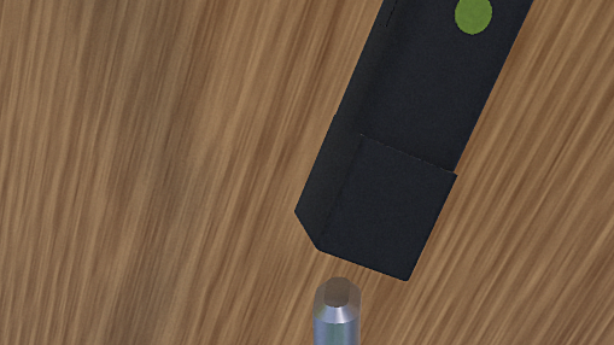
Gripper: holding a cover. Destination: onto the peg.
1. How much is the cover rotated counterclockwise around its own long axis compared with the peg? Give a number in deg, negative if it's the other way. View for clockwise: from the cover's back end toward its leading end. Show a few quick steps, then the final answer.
Across its leading end, its midline runs from (302, 229) to (391, 261)
Matched to the peg, that would run from (302, 226) to (392, 264)
So it's rolled about 14° counterclockwise
Answer: +14
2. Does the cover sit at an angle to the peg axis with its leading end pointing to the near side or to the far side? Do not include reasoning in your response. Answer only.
near side
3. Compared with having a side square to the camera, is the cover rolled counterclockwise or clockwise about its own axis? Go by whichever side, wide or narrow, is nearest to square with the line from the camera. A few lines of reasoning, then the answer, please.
Across its leading end, its midline runs from (302, 229) to (391, 261)
Square to the camera, that would run from (302, 225) to (393, 265)
So it's rolled about 19° counterclockwise
Answer: counterclockwise
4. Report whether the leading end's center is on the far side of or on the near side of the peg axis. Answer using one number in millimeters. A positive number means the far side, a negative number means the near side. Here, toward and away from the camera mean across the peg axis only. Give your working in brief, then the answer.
Leading end at (347, 245), peg at (337, 291)
Gap along the axis ≈ 11.0 mm
Pushed straight on, it lands at (347, 300)
Its miss has a component of 9.1 px to the near side
Scale that way ≈ 3.07 px/mm
Offset = 9.1 / 3.07 = 3.0 mm
Answer: -3.0
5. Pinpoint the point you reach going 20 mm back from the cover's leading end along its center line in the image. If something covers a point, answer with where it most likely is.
(397, 133)
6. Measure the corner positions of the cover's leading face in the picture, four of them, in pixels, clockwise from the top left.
(292, 211), (374, 241), (410, 283), (315, 249)
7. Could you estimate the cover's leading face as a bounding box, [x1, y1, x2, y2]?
[292, 211, 410, 283]
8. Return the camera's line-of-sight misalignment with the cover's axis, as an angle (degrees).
79
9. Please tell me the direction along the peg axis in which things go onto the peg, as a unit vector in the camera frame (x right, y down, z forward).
[0.00, 0.85, 0.53]
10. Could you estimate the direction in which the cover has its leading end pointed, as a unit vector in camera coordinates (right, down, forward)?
[-0.39, 0.88, 0.25]
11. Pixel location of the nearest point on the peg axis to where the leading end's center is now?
(337, 236)
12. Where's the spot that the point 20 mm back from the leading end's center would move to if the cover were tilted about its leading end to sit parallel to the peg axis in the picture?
(349, 131)
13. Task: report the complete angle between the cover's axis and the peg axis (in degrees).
28
